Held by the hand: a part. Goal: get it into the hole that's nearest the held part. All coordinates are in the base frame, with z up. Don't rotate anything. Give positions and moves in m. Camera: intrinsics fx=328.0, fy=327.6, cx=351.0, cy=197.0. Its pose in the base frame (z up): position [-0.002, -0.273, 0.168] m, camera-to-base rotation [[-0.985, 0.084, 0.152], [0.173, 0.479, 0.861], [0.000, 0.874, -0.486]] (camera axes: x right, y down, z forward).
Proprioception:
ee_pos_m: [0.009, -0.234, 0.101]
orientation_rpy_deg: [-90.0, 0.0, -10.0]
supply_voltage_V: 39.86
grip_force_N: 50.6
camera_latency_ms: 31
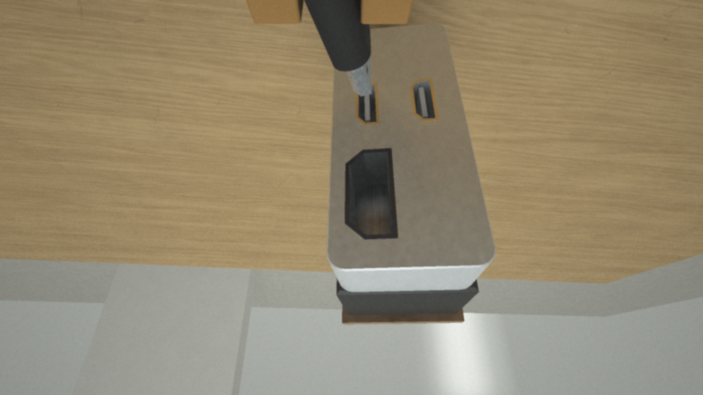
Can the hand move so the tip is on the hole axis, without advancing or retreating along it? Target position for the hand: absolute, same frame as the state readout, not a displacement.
[0.008, -0.234, 0.100]
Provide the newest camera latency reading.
31 ms
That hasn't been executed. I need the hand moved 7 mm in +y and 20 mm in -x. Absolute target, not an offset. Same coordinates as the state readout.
[-0.011, -0.227, 0.101]
